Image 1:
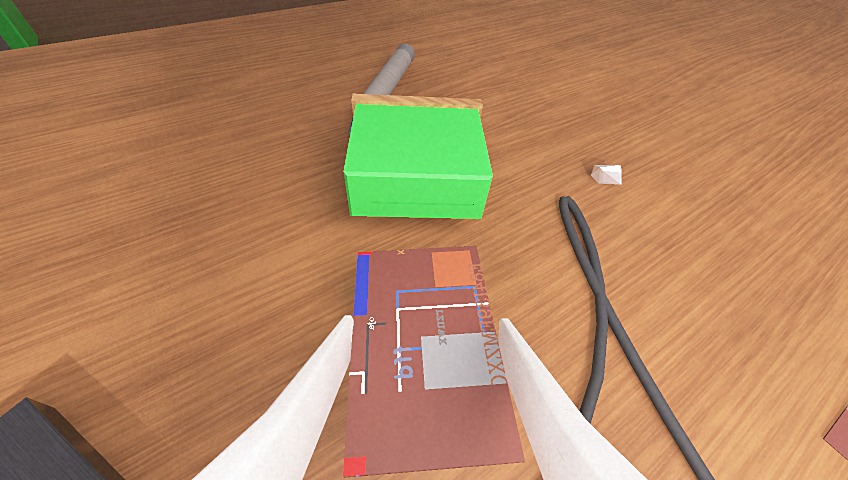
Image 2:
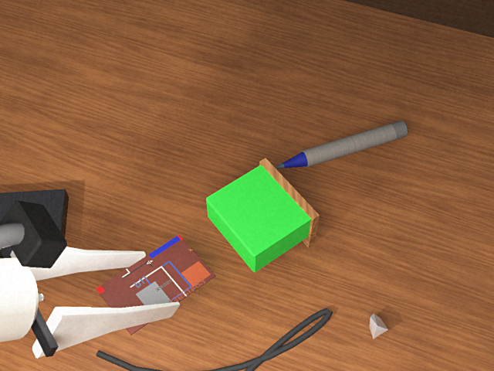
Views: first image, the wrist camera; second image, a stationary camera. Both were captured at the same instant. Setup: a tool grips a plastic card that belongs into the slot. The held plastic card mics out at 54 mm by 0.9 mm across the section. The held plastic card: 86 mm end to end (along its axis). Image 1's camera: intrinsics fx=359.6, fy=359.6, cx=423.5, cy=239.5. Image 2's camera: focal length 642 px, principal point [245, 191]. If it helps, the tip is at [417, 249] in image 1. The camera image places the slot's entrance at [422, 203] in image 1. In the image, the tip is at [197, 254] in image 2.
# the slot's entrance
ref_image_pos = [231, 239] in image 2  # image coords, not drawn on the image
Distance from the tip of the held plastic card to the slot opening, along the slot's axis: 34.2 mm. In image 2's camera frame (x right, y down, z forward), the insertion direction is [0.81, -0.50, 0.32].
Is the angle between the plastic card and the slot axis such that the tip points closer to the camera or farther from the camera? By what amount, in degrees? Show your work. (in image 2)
If it were straight, the plastic card would be seen about 78° from end-on
It's seen about 74° from end-on
Its tail end leans 78 - 74 = 4° closer to the camera, so its tip points farther from the camera
=> 4° farther
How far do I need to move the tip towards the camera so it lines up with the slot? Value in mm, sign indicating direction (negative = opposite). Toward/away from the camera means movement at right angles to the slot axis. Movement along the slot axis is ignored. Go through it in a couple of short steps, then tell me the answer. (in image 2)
Image 2: tip at [197, 254], slot at [231, 239]
Image 1: tip at [417, 249], slot at [422, 203]
Let g be the gap along the axis, d the offset away from image 2's camera, and s the offset downward in image 2
s ≈ -5.0 mm
In image 2 it looks 32.1 mm out along the axis: 0.96 g + 0.27 d = 32.1
In image 1 it looks -2.8 mm across the axis (right is positive): -0.49 d + 0.87 s = -2.8
Solving: g = 34.3 mm, d = -3.2 mm
=> -3.2
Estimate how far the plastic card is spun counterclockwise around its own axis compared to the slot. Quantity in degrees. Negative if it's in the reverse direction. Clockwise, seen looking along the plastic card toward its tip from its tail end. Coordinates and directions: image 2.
3
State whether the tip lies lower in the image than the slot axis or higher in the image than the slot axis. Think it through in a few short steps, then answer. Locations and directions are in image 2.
Tip at [197, 254], slot at [231, 239]
Gap along the axis ≈ 34.2 mm
Pushed straight in, it lands at [229, 234]
Its miss has a component of 5.6 px up in the image
Scale that way ≈ 1.12 px/mm
Offset = 5.6 / 1.12 = 5.0 mm
=> higher
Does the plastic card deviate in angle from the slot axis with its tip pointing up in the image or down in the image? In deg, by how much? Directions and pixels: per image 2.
1° up
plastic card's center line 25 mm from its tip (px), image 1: [421, 295]
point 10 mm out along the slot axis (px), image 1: [422, 217]
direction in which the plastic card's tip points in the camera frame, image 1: [-0.07, -0.74, 0.67]
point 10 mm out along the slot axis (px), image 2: [222, 245]
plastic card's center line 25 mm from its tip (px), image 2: [173, 270]
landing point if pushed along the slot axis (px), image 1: [416, 196]
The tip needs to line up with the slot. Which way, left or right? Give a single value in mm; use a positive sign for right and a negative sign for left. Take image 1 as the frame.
2.9
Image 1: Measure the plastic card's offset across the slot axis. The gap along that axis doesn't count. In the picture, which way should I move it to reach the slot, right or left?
right
